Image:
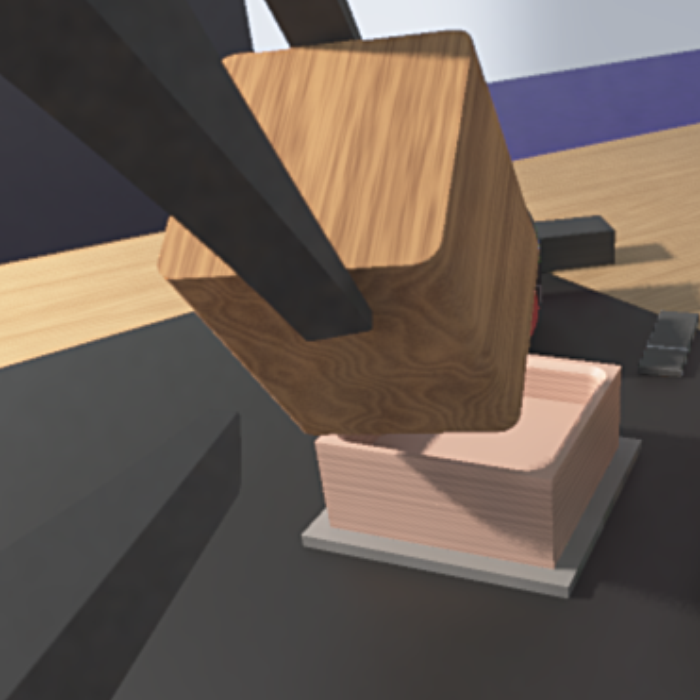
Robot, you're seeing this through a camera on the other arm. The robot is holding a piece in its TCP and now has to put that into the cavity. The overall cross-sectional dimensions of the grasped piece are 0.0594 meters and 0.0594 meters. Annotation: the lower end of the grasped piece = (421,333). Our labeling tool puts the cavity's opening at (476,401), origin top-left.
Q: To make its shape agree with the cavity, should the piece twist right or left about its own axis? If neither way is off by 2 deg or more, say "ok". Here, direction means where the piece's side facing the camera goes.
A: left
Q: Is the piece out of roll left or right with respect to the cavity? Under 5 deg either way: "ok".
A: right
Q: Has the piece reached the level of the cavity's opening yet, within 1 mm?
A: no
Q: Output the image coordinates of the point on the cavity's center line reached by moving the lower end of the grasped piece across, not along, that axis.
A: (470,309)
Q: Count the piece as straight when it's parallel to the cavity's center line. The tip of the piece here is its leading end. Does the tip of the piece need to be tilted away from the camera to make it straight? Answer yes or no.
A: no
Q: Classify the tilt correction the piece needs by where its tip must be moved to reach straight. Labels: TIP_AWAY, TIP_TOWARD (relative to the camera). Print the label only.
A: TIP_TOWARD
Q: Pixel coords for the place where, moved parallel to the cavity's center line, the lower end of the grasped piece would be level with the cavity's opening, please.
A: (430,429)
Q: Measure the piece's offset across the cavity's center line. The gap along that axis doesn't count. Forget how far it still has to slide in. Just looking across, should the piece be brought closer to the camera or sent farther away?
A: farther away
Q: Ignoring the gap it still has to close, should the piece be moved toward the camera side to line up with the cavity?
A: No
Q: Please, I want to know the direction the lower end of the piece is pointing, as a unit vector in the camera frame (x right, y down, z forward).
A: [0.21, 0.39, 0.89]
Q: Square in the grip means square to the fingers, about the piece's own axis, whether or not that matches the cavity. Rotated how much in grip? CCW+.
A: -8.9°
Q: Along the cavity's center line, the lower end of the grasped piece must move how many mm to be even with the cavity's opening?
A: 28.7 mm
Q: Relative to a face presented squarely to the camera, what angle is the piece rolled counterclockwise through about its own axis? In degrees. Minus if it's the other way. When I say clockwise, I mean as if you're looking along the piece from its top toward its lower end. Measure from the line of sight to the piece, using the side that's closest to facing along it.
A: -32.5
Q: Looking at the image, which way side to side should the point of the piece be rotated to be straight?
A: Left
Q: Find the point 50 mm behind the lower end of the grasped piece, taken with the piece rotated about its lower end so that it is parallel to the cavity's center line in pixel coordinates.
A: (401,135)
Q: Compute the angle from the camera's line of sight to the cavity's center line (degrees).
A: 62.4 deg
